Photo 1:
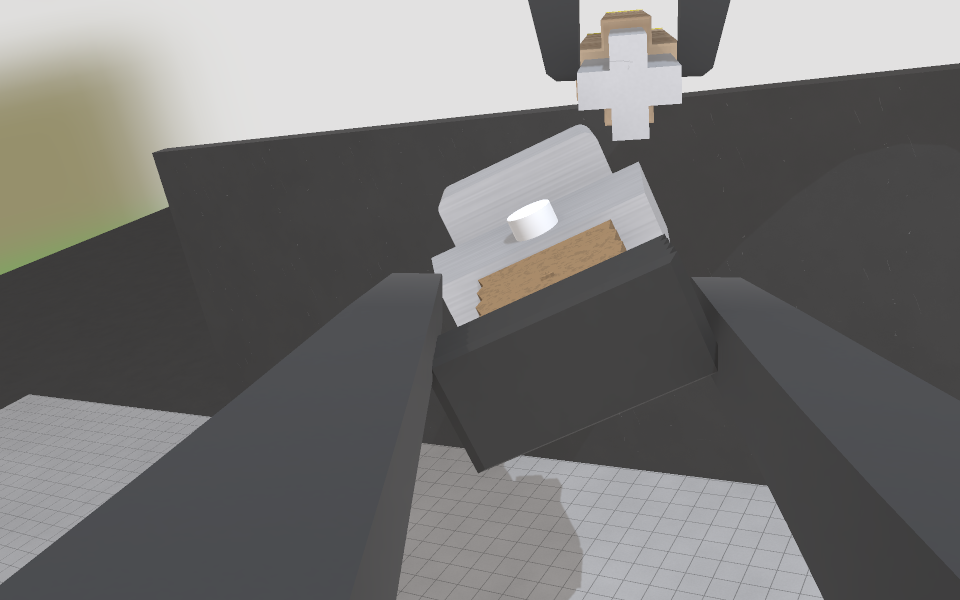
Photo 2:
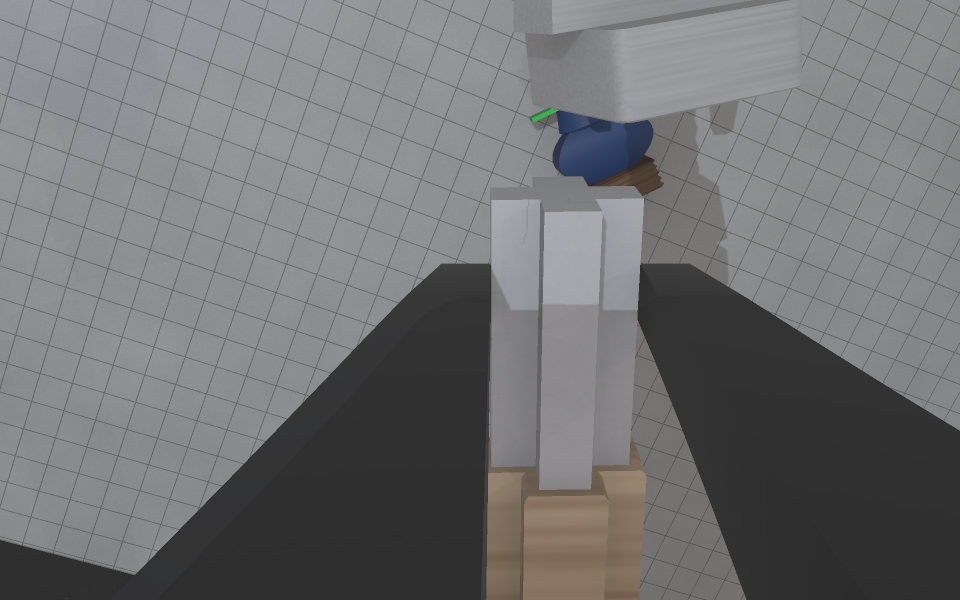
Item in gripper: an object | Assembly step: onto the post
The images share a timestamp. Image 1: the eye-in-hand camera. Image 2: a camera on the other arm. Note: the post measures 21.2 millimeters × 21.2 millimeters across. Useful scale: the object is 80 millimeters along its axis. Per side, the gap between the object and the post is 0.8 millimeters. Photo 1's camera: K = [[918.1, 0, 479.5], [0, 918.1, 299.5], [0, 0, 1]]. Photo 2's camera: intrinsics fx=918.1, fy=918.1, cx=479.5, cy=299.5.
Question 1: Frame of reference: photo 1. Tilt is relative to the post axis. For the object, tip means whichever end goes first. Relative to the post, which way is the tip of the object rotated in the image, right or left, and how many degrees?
Left, 7 degrees

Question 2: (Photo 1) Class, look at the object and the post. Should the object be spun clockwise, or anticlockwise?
clockwise

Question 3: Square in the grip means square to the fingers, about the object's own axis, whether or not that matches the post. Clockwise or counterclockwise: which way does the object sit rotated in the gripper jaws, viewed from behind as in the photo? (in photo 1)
Counterclockwise

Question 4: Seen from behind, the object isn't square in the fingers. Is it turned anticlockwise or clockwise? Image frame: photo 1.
anticlockwise

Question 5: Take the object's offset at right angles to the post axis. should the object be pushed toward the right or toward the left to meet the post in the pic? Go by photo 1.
toward the right

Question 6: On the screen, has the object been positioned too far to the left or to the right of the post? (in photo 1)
It has been positioned too far to the left.

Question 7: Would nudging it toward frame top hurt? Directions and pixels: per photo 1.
No

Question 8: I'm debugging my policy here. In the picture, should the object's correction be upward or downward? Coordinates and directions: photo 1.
Upward
